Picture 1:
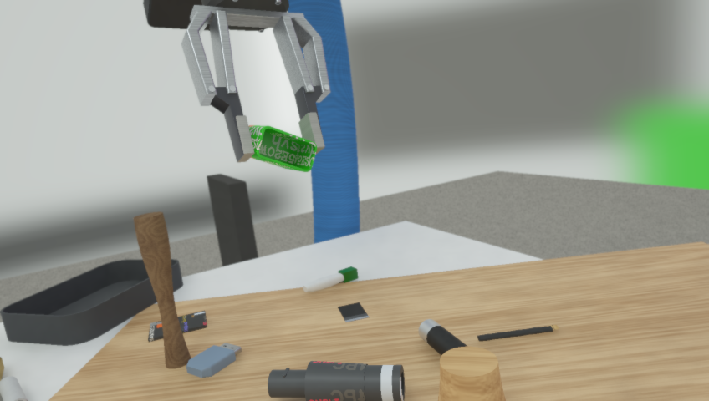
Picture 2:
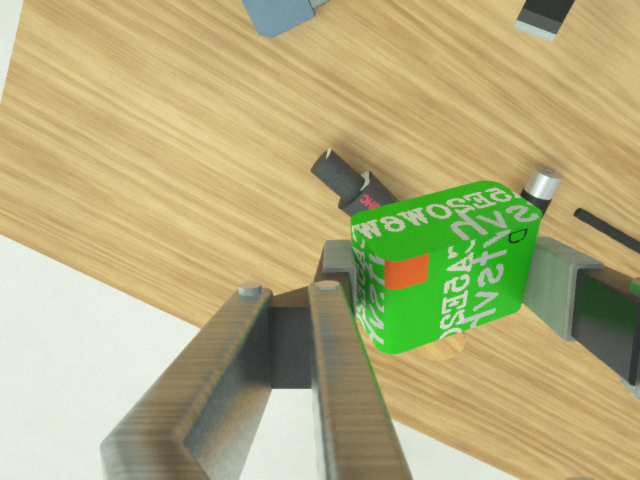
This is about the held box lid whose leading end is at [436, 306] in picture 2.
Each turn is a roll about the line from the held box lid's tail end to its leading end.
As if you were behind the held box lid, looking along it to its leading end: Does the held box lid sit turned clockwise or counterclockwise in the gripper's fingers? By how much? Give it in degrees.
Counterclockwise, 22 degrees
